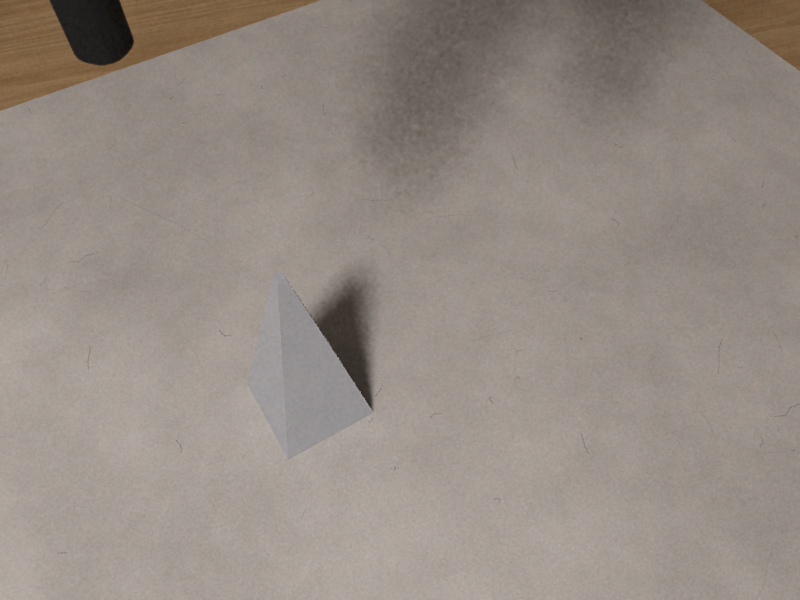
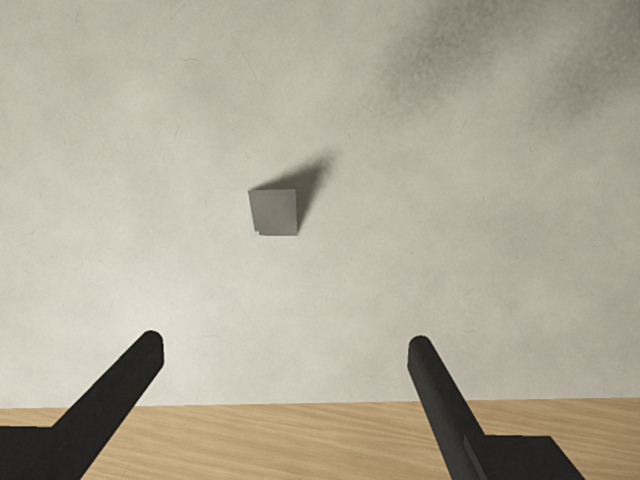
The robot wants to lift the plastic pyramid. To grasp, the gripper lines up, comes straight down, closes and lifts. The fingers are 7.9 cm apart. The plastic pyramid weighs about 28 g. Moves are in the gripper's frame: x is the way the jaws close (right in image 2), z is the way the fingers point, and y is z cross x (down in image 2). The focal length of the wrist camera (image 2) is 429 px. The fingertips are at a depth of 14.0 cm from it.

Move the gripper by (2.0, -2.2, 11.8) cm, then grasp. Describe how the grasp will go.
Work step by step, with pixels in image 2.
Open fingertips: (269, 224) and (404, 226)
Their height above the table: 5.3 cm
Way in: a finger hits the plastic pyramid at (255, 235).
Answer: A finger hits the plastic pyramid on the way in.
